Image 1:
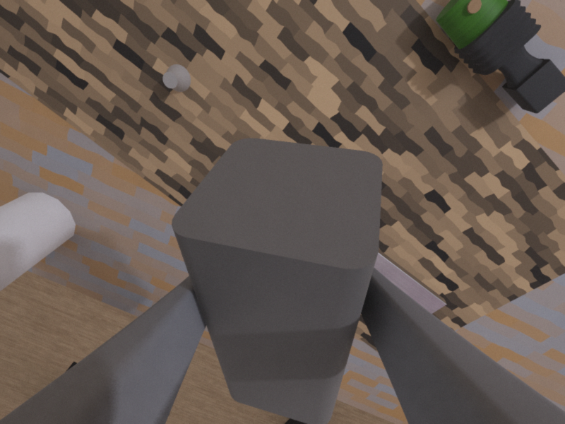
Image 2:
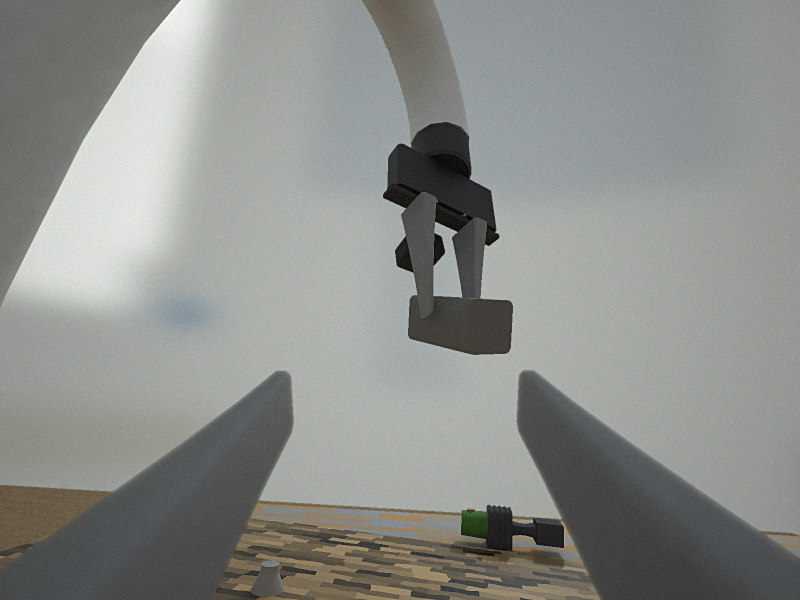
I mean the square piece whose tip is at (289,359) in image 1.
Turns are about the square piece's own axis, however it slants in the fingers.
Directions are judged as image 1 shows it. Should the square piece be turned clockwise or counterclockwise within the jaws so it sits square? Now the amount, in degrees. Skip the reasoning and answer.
14.9 deg counterclockwise
